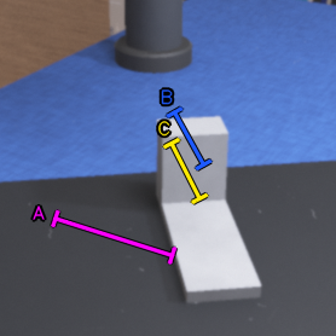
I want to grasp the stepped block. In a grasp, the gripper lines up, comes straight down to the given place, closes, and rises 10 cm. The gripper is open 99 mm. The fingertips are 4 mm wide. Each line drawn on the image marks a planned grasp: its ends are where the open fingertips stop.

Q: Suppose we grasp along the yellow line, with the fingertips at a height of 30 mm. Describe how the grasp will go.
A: It's held firmly, and lifts cleanly.
